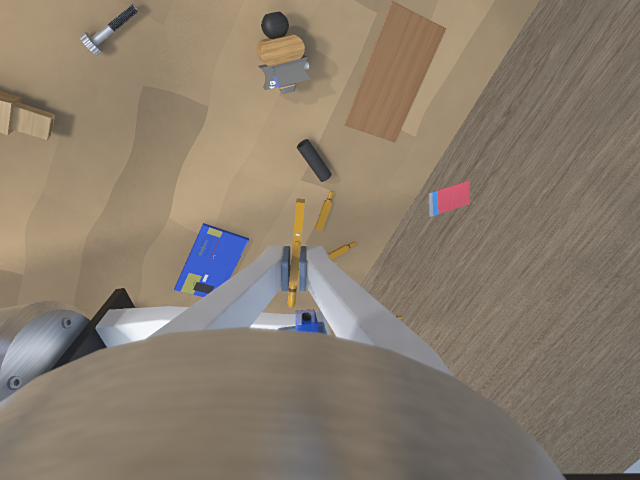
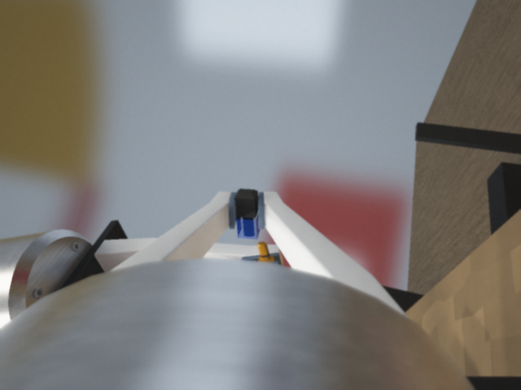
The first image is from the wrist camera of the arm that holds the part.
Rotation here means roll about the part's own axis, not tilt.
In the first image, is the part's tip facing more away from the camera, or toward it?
away

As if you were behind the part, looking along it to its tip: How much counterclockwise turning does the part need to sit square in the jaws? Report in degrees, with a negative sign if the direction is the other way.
0

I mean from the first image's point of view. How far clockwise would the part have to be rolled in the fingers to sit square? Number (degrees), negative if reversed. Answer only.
0
